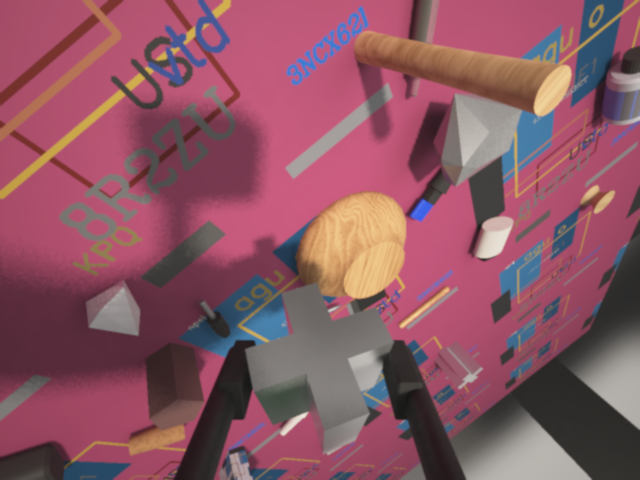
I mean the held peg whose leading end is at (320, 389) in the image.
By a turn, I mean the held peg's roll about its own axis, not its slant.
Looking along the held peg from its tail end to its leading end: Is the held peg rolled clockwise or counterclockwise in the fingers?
counterclockwise

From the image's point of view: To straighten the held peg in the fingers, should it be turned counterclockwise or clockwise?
clockwise

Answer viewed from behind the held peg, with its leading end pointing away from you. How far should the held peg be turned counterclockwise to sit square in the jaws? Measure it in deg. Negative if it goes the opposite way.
-19
